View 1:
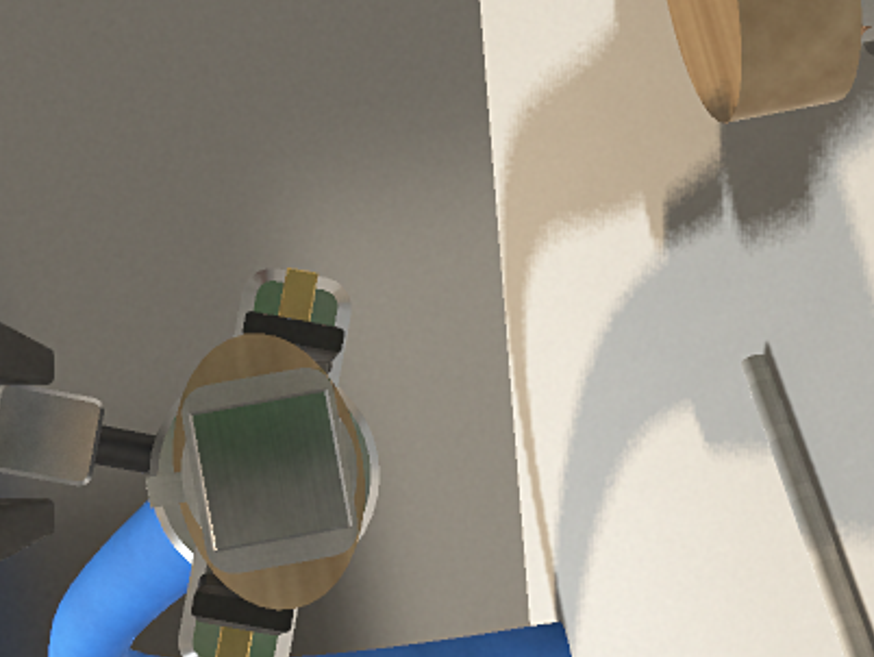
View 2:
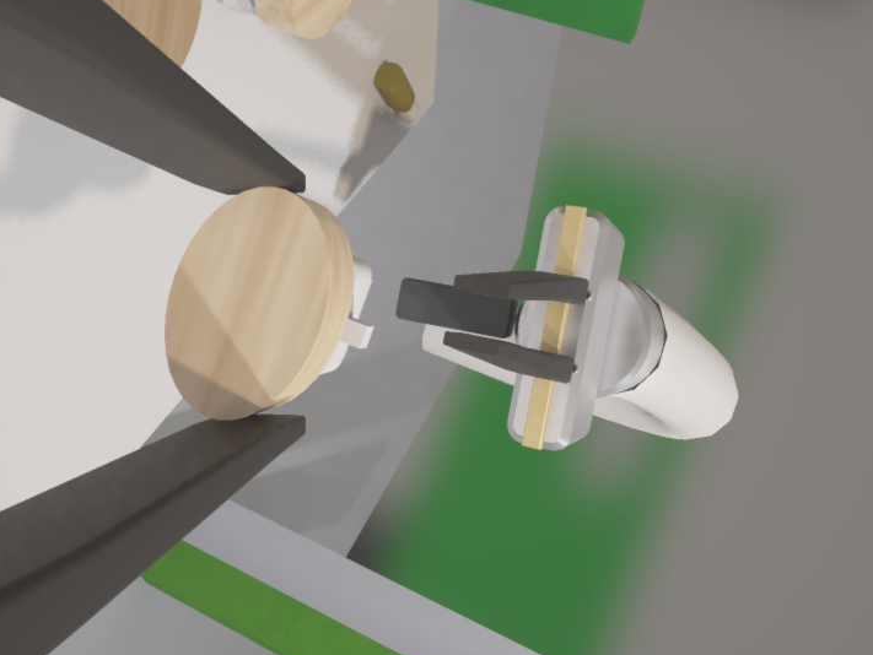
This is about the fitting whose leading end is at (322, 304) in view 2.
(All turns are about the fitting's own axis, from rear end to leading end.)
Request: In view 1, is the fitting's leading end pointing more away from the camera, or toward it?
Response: toward
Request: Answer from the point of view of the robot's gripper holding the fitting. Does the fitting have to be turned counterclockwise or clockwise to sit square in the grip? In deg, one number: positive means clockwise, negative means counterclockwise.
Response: -21
